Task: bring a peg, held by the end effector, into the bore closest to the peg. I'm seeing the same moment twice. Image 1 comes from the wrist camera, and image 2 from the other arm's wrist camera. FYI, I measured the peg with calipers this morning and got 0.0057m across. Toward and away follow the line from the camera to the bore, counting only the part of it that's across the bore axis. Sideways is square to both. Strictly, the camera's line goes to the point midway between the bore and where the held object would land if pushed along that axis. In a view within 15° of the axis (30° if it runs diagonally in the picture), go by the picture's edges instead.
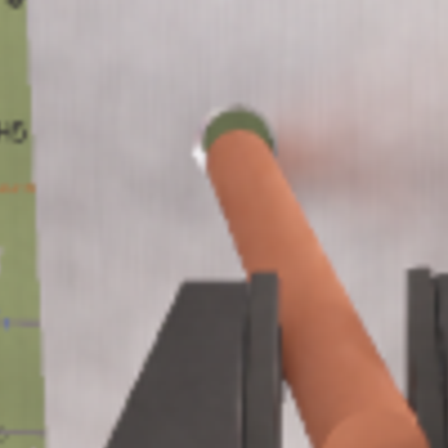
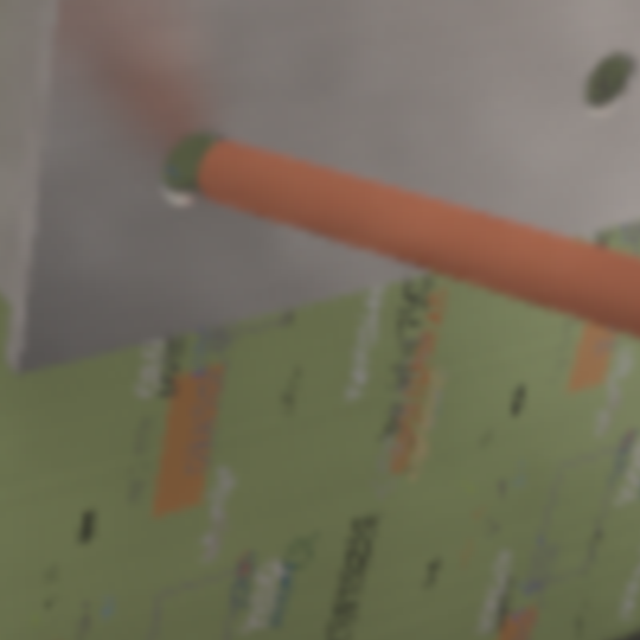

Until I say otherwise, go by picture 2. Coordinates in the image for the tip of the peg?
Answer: (224, 171)

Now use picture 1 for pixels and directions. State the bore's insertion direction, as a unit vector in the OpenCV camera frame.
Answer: [0.15, -0.20, 0.97]

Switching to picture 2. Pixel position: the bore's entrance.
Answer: (196, 167)

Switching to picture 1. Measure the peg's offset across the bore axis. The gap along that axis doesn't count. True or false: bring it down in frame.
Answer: False

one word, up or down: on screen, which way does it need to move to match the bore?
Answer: up

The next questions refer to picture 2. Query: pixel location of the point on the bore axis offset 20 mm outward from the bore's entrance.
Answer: (325, 279)

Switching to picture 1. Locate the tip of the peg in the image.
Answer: (238, 163)

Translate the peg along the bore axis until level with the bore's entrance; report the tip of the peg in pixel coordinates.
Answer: (244, 159)

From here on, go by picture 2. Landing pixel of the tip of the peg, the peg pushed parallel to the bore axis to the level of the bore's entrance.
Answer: (208, 158)

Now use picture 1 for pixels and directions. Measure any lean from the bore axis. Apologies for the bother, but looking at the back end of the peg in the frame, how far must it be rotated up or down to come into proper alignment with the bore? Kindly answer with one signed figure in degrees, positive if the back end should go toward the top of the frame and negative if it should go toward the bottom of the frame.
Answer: +5°

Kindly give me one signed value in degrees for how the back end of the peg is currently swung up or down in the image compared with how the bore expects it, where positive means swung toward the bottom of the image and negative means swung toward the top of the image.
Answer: +5°

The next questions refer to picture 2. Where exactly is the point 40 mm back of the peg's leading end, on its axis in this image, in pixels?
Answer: (555, 272)

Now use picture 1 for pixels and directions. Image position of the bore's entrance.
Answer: (235, 146)

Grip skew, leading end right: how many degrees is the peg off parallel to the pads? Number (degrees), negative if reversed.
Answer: -8

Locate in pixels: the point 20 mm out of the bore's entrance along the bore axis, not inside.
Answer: (186, 177)

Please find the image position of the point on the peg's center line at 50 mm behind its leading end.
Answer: (314, 329)

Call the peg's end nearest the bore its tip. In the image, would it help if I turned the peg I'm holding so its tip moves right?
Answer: Yes

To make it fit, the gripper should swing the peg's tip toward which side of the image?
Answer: Right

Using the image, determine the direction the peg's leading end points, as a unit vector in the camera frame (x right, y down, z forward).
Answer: [-0.14, -0.28, 0.95]

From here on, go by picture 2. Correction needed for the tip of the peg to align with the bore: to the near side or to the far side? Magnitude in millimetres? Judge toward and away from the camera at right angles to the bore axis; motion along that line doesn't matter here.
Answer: near side, 0.4 mm

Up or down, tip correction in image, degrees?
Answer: Up 15°

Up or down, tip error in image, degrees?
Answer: Down 15°

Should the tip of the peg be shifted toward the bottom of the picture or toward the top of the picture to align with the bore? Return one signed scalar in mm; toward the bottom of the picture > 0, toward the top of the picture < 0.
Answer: +1.3

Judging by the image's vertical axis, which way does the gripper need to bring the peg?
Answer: Down
